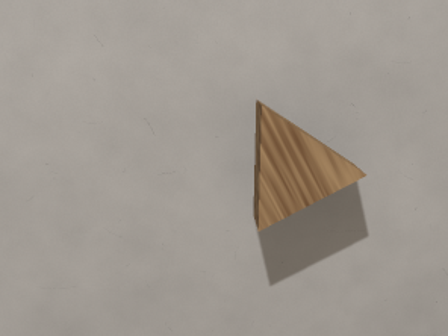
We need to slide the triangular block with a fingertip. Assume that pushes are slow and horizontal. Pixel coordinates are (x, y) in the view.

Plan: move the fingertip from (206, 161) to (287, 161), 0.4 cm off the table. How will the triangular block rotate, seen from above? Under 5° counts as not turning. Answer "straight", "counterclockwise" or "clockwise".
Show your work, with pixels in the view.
In the view, it goes mostly right.
The center of mass is at (291, 166). Projected to the push's height, it's at (289, 162).
The push's line passes through the center of mass.
Pushing right, through the center of mass, slides it with almost no turn.
Answer: straight
